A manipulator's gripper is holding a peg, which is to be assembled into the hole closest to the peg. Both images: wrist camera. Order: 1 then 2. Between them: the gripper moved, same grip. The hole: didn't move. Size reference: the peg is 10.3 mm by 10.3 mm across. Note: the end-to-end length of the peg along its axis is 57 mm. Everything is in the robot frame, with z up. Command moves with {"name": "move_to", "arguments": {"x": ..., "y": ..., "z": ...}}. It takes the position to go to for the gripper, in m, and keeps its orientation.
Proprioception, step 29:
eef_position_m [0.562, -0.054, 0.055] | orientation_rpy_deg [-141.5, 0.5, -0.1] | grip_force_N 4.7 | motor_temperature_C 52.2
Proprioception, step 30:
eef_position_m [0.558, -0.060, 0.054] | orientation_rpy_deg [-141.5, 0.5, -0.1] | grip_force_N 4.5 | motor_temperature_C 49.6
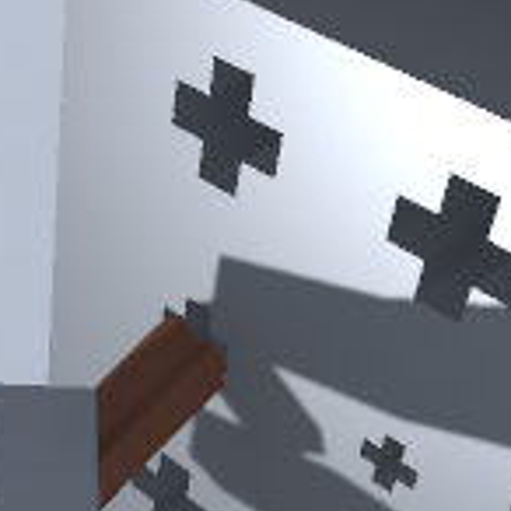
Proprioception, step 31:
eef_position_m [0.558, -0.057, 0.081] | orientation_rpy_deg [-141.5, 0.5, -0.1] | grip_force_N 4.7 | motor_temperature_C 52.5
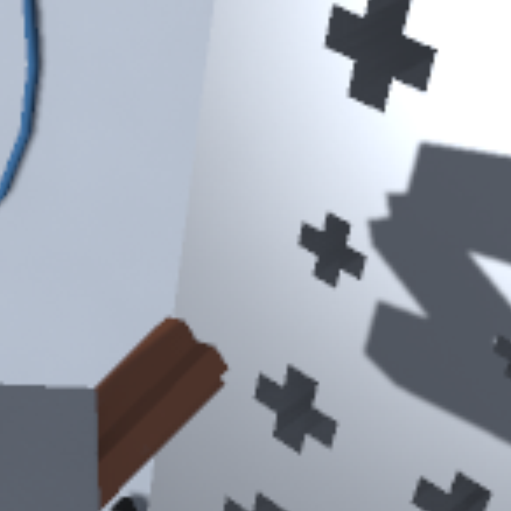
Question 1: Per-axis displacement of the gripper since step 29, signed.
[-0.004, -0.003, 0.026]
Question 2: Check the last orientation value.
[-141.5, 0.5, -0.1]
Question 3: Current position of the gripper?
[0.558, -0.057, 0.081]
